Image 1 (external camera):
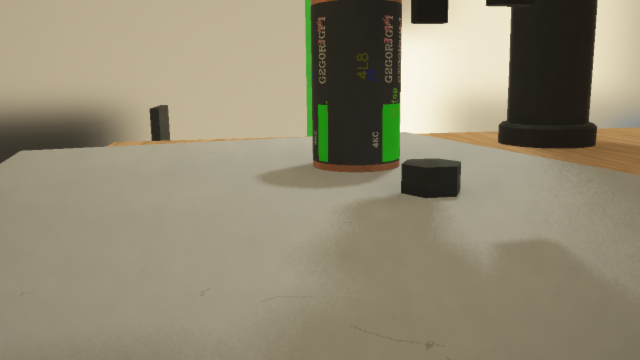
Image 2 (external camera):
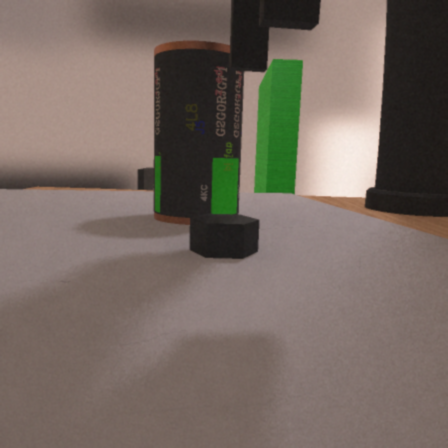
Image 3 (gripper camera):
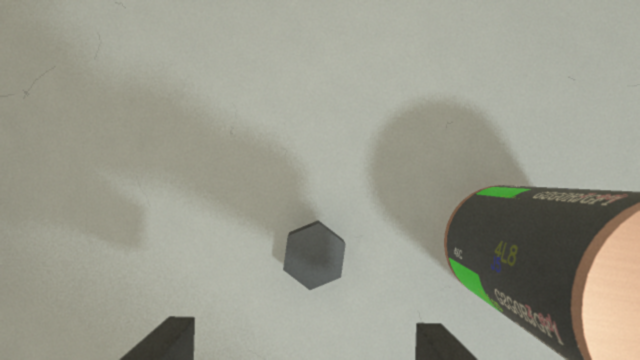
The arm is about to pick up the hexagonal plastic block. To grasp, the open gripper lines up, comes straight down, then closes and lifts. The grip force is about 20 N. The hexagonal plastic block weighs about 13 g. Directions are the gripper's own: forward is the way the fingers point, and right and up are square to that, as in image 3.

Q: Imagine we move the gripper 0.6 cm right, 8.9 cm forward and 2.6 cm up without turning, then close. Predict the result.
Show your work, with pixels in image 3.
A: Open fingertips: (253, 234) and (388, 238)
Their height above the table: 1.0 cm
Way in: clear.
The fingers overlap it by 0.7 cm from their tips.
Width at the pads: 3.2 cm
Once gripped, the pads press on it head-on.
Weight: about 13 g
Center of mass: (314, 254), 0.9 cm horizontally from the middle of where it's gripped
The pads can hold that.
Answer: It's held firmly, and lifts cleanly.
